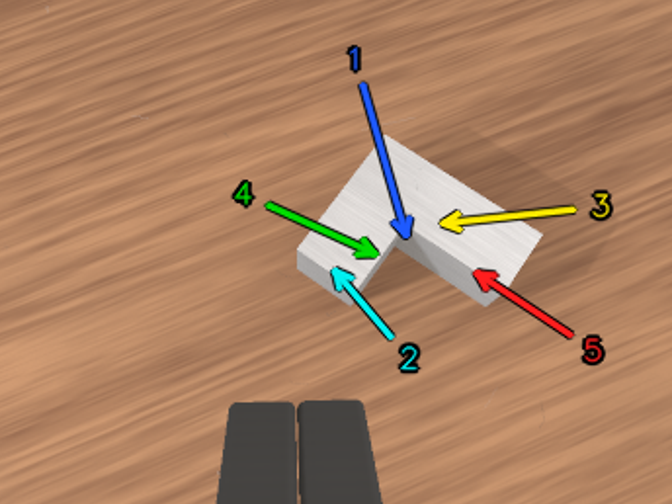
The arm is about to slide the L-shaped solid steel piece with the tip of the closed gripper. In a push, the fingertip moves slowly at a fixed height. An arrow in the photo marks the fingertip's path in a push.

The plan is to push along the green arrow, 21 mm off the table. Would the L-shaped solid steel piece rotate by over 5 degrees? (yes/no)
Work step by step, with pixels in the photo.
The push goes from (268, 205) to (374, 253).
In the photo, it goes mostly right.
The center of mass is at (408, 229). Projected to the push's height, it's at (412, 222).
The push's line passes below the center of mass.
Pushing right, below the center of mass, turns it counterclockwise.
Answer: yes
